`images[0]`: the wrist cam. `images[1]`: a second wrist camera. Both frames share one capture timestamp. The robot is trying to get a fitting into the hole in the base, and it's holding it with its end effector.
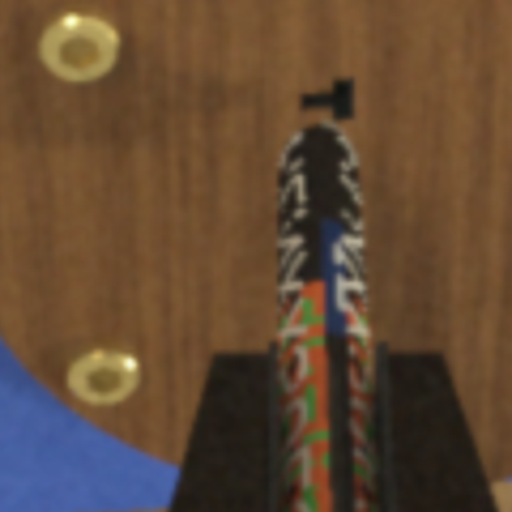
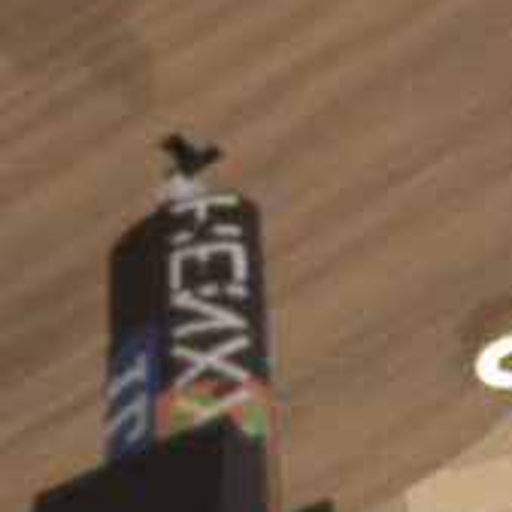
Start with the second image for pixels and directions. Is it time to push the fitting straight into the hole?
No. Tilt the fitting's tail end 8° right, pivoting on its tip. Move the fitting 0.6 mm right and 1.2 mm to the far side. Then guide it straight in.
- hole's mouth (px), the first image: (327, 100)
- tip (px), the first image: (317, 129)
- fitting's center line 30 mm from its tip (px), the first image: (326, 451)
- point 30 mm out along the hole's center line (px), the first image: (374, 369)
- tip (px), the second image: (182, 182)
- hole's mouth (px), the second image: (184, 154)
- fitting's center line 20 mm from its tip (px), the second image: (187, 417)
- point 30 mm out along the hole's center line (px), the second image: (265, 510)
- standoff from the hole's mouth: 3.7 mm
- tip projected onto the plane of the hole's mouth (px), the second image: (173, 145)
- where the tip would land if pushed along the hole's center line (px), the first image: (312, 101)
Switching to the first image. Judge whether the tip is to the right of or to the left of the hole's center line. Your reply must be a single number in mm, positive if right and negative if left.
-1.3
